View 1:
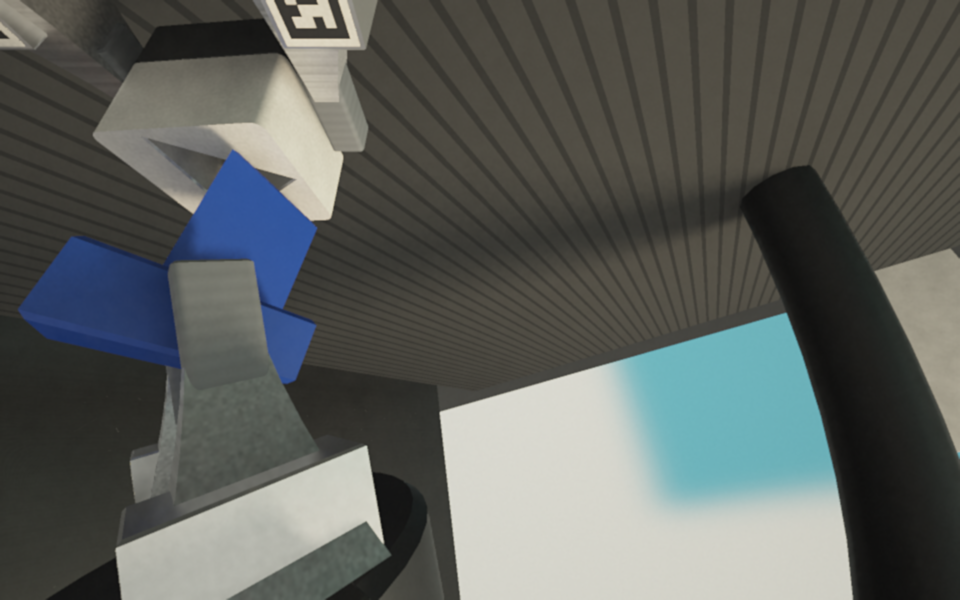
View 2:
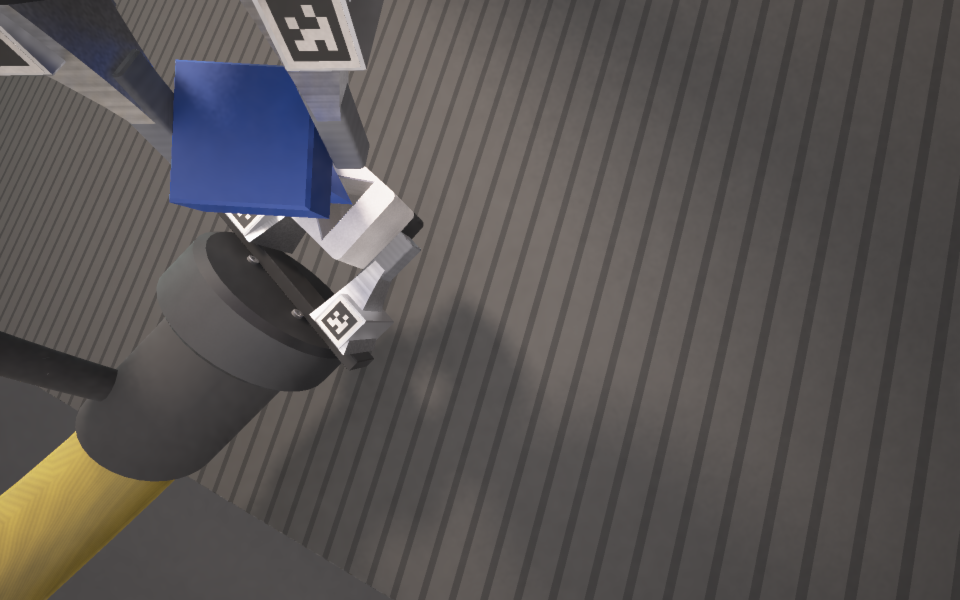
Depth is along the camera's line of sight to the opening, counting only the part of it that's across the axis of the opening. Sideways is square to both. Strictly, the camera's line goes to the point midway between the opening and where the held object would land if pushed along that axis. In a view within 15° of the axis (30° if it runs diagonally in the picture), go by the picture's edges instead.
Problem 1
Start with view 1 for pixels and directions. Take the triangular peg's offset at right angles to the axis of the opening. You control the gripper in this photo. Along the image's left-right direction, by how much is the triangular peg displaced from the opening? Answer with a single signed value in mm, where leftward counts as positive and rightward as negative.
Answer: -5.9 mm
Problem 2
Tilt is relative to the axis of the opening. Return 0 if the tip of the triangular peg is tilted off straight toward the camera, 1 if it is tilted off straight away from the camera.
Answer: 0
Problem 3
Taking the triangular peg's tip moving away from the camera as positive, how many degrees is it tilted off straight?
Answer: -7°
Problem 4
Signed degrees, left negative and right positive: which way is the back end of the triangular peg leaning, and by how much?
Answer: -7°
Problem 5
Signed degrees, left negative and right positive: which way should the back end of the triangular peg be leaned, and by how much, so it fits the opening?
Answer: +7°
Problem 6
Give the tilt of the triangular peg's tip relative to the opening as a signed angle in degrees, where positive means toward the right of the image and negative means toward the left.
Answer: +7°
